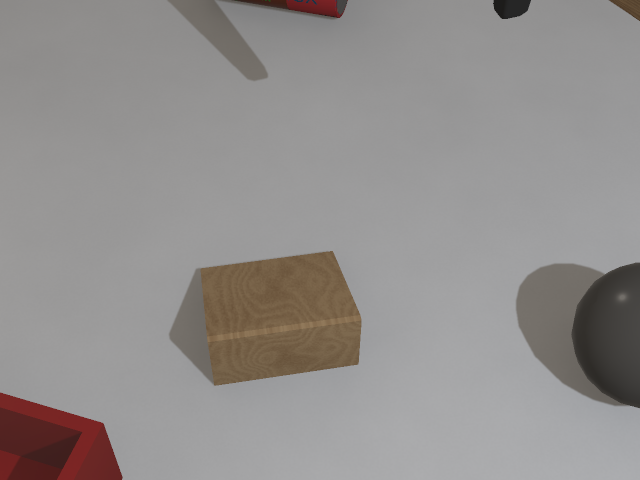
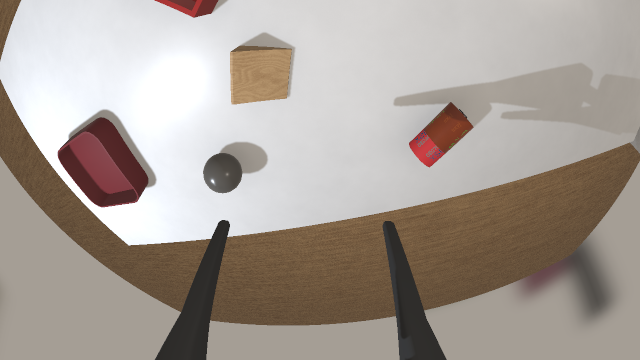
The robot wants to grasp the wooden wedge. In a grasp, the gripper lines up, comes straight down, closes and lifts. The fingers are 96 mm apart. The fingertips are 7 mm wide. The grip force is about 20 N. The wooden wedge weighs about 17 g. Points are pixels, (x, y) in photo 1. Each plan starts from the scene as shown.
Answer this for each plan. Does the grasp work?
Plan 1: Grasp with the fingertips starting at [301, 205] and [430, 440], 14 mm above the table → No
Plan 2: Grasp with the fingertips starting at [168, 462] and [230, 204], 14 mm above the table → No
